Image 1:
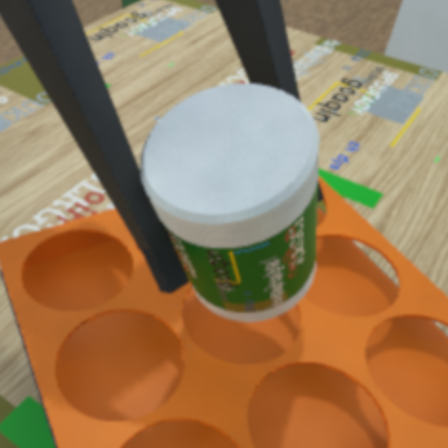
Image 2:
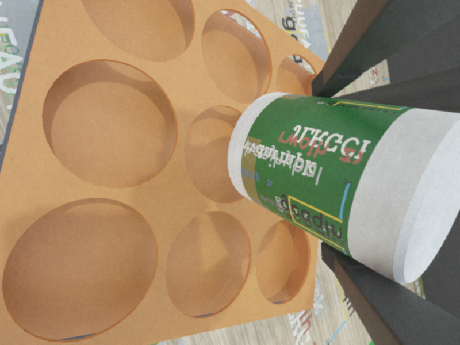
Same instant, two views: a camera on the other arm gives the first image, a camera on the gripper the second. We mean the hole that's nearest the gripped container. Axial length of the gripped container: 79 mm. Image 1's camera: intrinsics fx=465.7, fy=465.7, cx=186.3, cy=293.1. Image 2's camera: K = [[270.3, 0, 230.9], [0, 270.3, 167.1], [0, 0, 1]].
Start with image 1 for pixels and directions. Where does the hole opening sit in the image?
(241, 312)
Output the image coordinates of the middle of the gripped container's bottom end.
(251, 266)
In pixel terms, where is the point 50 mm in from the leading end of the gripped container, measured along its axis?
(236, 200)
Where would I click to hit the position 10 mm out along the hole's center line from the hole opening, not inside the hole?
(243, 301)
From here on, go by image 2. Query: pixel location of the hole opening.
(227, 154)
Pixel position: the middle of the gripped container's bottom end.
(268, 147)
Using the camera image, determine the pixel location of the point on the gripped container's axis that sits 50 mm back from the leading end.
(357, 177)
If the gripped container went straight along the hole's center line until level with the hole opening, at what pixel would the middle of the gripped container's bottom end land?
(227, 152)
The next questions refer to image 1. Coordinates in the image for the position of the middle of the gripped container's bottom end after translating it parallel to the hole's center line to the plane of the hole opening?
(242, 312)
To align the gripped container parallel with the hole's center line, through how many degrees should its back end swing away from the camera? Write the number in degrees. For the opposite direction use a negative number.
15.4
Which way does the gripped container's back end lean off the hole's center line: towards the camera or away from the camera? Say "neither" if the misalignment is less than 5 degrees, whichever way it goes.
towards
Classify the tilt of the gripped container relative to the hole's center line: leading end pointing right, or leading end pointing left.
right
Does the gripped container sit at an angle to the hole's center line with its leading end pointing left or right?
right
